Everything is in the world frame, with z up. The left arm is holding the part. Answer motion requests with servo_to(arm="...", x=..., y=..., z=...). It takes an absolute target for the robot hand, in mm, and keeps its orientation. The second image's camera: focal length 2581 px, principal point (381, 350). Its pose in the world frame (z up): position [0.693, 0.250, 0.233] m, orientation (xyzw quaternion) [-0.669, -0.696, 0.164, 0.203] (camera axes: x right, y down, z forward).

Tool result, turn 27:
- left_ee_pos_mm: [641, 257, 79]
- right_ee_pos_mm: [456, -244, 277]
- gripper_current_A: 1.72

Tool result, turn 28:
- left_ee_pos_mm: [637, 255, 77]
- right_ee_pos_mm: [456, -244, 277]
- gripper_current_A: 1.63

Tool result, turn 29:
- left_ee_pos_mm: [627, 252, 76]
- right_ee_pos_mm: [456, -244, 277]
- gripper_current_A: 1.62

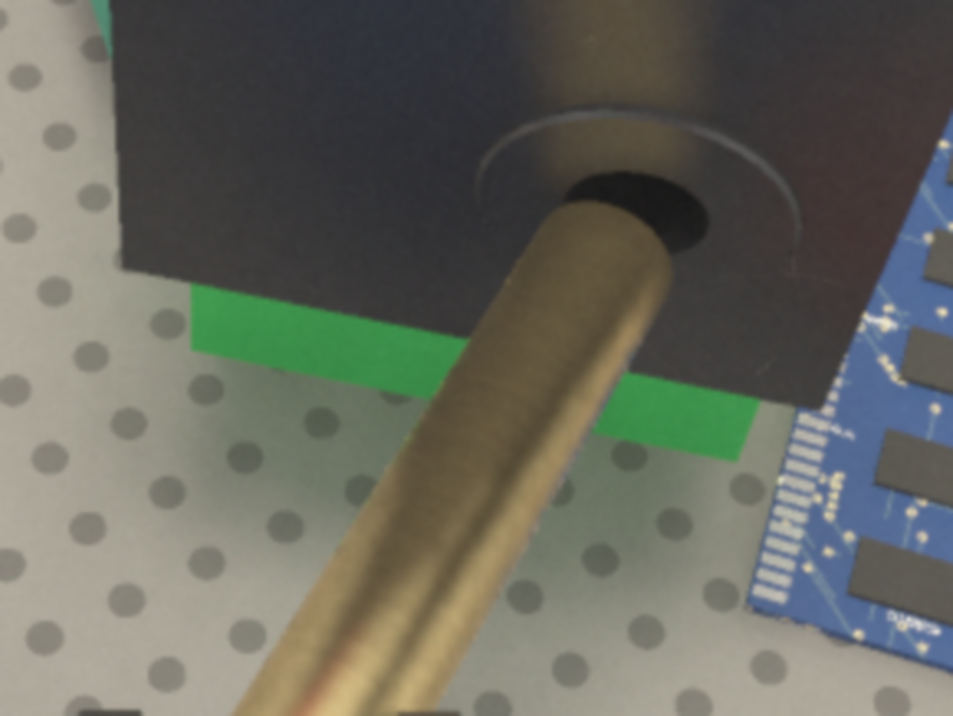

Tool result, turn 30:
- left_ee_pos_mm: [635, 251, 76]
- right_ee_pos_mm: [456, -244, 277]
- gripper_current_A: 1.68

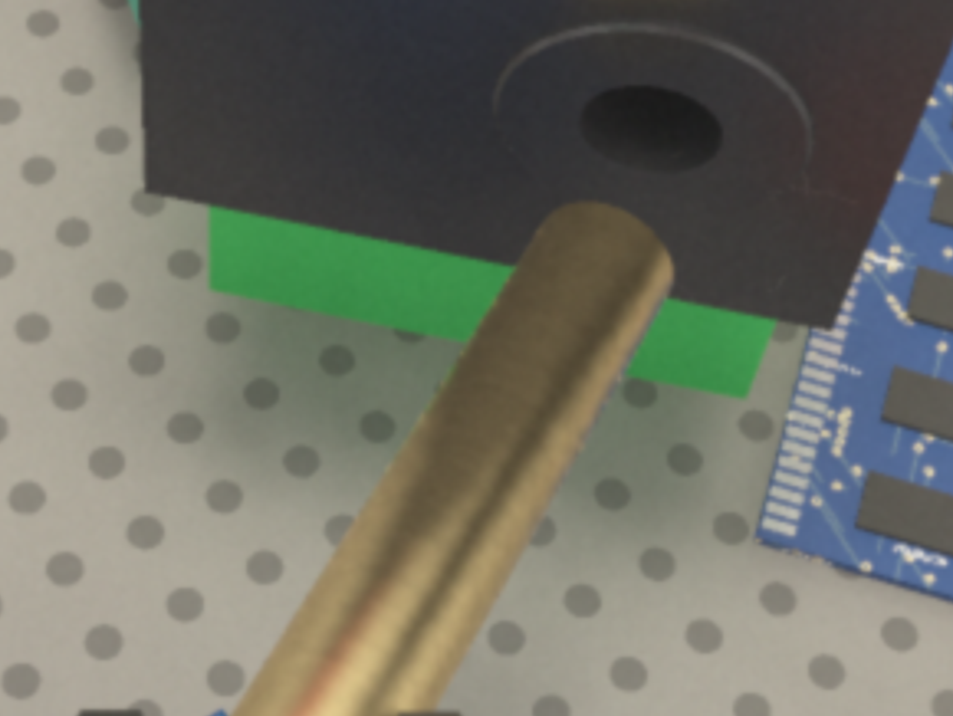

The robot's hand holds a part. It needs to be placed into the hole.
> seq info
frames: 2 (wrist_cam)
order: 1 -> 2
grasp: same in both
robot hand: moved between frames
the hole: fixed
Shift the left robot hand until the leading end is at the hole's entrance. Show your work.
Now at [635, 251, 76]
Move by [-11, 4, 2]
x: 635 - 11 = 624
y: 251 + 4 = 255
z: 76 + 2 = 78
Final answer: servo_to(arm="left", x=624, y=255, z=78)
